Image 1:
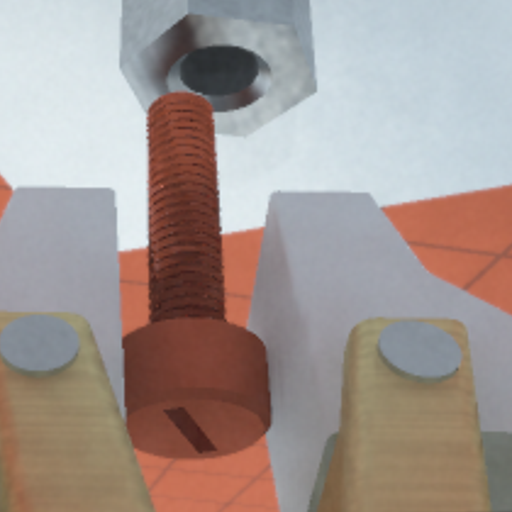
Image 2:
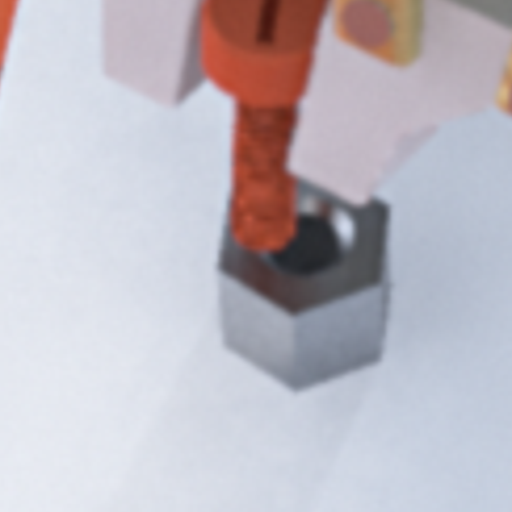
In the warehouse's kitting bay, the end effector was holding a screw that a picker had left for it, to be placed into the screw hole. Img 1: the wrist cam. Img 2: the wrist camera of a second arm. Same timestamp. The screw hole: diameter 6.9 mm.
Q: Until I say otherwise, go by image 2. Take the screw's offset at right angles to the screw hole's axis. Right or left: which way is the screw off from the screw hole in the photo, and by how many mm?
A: Left, 3.8 mm
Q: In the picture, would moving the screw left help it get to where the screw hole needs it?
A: No
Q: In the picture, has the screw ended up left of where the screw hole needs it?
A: Yes
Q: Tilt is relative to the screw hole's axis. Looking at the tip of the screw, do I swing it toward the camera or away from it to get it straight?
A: Away
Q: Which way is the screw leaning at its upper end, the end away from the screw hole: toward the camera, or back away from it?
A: Back away from it
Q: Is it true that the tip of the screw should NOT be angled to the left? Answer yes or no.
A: yes
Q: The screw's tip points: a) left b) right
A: a
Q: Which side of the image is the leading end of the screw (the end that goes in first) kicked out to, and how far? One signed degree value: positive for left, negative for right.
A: 3°
